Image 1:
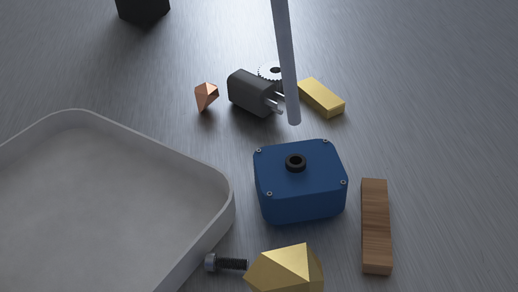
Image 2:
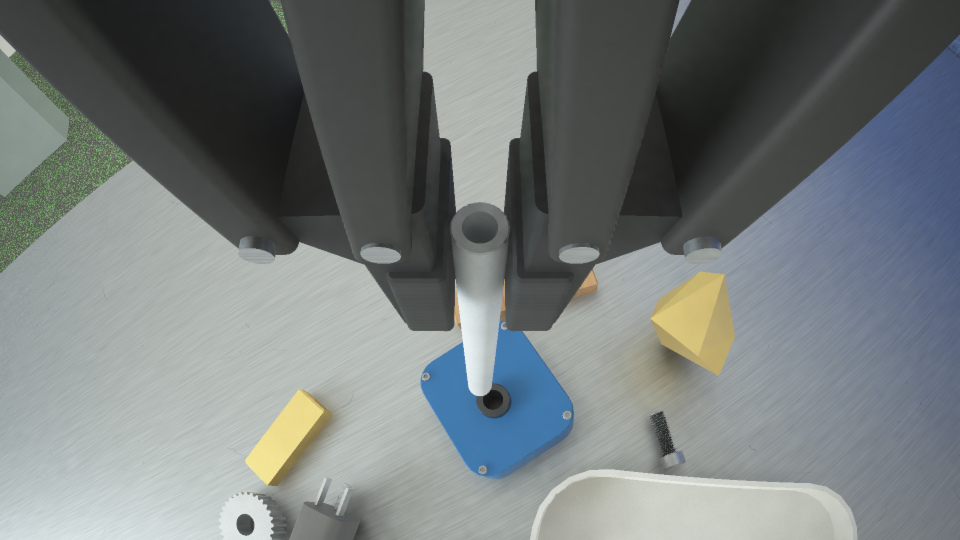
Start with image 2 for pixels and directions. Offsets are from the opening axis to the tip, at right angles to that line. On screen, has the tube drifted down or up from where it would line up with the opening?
Down
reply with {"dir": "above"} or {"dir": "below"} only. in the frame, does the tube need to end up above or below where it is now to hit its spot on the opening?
{"dir": "above"}
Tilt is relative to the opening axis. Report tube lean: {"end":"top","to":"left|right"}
{"end":"top","to":"right"}
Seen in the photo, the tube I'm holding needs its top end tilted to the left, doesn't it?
Yes
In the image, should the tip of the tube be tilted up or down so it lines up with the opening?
down
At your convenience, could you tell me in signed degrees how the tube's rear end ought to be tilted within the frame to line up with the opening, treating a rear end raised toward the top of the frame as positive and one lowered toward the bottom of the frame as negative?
+3°
